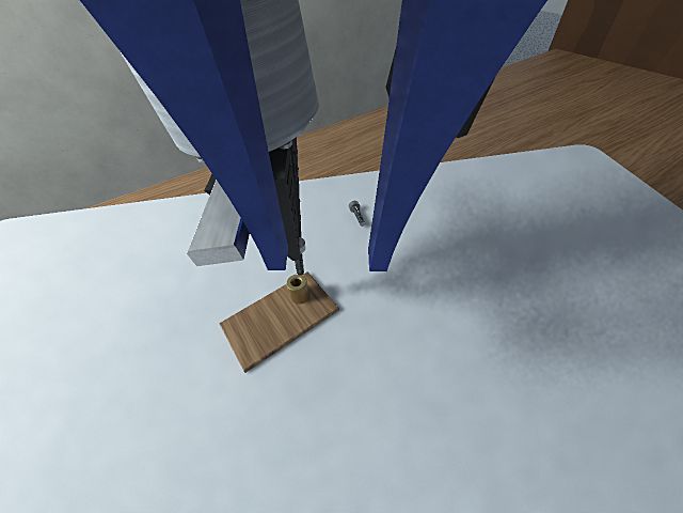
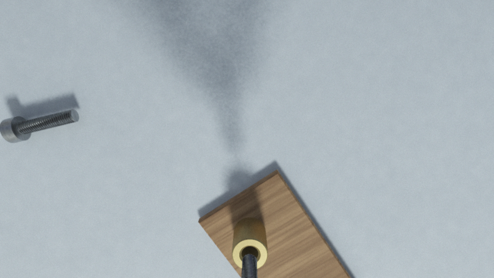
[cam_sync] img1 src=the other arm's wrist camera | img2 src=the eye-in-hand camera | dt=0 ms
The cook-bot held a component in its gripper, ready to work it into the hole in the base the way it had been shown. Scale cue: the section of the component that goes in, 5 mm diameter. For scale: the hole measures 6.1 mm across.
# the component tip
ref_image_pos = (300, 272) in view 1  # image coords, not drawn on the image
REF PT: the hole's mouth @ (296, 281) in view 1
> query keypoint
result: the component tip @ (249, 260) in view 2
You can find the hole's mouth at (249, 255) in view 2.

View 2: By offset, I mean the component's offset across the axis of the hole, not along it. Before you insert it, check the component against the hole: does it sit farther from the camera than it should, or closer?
Closer
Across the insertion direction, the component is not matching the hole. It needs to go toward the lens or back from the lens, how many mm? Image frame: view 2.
Back from the lens, 3.8 mm.
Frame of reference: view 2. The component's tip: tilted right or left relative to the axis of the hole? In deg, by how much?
right, 1°
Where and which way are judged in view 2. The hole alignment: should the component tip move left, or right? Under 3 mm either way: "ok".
ok
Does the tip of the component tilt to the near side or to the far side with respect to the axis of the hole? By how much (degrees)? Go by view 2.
far side, 4°
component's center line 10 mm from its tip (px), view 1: (298, 261)
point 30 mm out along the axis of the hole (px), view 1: (287, 250)
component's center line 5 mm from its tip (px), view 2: (249, 269)
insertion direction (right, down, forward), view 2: [0.01, -0.22, 0.98]
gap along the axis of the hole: 9.0 mm
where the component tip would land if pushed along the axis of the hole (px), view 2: (249, 245)
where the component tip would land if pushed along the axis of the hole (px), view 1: (302, 281)
